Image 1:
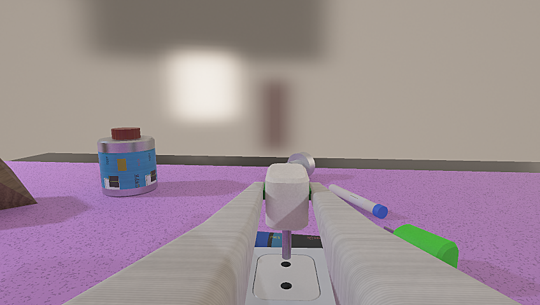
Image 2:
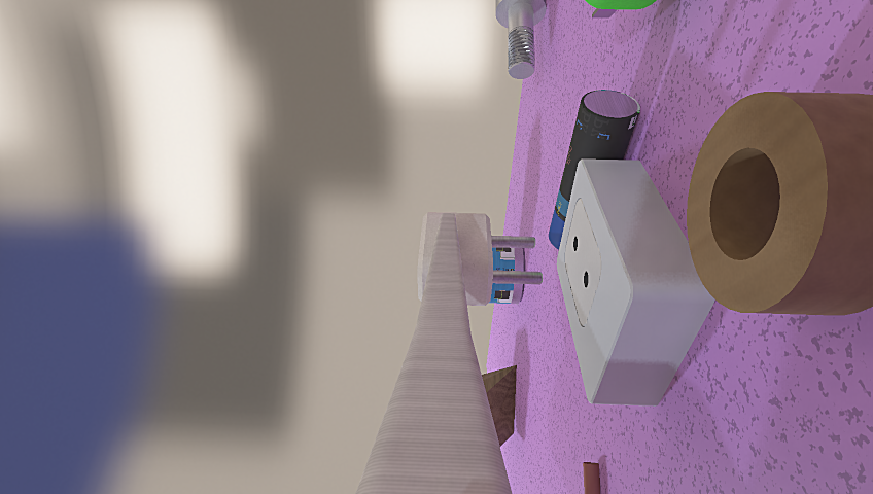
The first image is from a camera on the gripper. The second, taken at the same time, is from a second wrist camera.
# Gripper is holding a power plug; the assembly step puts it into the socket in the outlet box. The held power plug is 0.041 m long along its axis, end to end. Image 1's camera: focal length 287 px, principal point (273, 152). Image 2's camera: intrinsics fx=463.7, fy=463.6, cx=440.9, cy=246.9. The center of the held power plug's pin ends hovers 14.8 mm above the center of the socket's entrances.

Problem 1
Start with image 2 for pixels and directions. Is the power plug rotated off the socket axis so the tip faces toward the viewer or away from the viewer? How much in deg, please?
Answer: 0.0°
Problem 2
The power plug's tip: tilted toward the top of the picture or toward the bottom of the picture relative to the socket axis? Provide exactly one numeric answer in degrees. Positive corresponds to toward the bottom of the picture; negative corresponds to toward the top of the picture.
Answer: 0.0
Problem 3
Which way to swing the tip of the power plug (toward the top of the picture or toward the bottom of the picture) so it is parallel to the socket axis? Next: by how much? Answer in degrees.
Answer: 0.0°
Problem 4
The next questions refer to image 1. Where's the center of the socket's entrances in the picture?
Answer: (286, 274)
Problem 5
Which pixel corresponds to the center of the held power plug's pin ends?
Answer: (286, 248)
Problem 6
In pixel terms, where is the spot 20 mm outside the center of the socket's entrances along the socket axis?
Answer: (286, 238)
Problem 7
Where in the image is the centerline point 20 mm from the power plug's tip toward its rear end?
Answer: (286, 211)
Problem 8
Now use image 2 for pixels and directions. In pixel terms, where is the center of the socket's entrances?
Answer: (580, 260)
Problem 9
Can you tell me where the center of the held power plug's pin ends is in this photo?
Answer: (538, 259)
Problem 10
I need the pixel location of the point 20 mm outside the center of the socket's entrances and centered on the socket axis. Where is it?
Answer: (523, 259)
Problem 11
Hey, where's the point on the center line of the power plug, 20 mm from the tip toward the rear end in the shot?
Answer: (481, 257)
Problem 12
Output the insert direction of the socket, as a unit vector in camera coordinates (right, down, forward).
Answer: [1.00, 0.03, -0.02]
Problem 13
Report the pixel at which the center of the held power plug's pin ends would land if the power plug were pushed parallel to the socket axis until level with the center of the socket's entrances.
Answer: (580, 260)
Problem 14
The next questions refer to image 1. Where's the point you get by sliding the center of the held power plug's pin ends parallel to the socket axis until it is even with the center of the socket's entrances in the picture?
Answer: (286, 274)
